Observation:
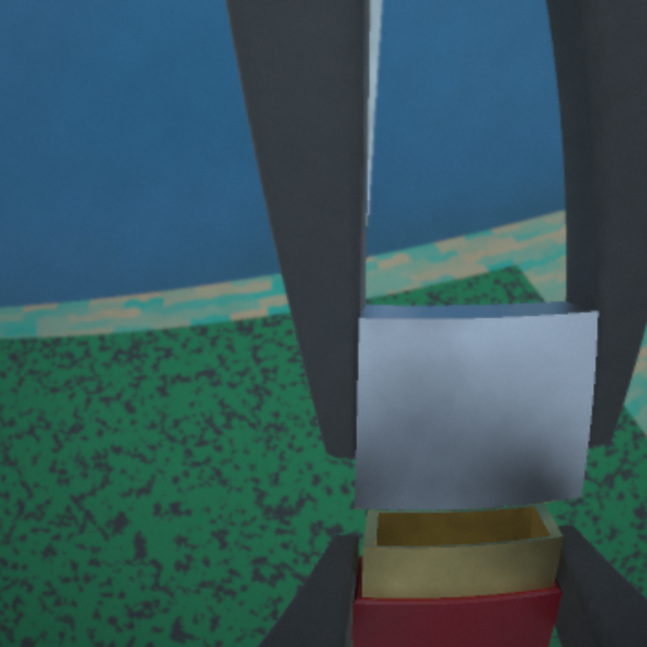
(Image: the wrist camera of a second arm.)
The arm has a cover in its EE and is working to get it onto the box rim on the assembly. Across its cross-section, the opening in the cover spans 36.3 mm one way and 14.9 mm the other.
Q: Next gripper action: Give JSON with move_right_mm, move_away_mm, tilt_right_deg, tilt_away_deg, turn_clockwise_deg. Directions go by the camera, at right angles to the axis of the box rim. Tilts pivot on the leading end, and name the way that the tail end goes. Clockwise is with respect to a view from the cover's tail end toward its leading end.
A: {"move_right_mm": 0.0, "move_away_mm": 0.0, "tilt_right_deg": 0, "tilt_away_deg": 0, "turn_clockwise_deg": 0}

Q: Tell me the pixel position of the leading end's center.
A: [464, 487]

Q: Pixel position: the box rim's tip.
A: [461, 527]

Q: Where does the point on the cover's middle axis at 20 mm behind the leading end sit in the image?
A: [471, 389]

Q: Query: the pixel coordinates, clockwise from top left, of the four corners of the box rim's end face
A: [367, 510], [543, 502], [563, 536], [363, 547]

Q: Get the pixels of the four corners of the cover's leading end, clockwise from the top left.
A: [361, 468], [553, 461], [580, 498], [354, 509]

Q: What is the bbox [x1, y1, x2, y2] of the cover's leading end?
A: [354, 461, 580, 509]

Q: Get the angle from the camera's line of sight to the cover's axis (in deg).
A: 62

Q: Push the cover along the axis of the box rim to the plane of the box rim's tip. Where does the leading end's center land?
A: [461, 527]
